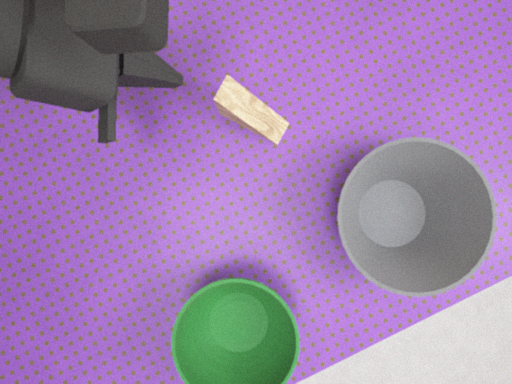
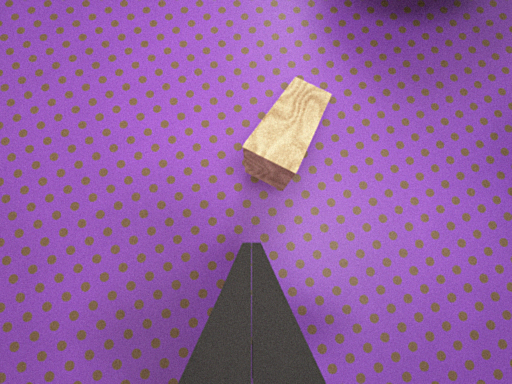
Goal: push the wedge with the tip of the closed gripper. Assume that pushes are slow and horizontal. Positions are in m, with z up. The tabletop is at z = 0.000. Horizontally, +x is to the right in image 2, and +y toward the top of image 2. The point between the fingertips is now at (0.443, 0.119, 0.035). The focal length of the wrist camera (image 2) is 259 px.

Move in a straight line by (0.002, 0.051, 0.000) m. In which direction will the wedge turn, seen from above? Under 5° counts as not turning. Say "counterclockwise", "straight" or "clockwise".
clockwise
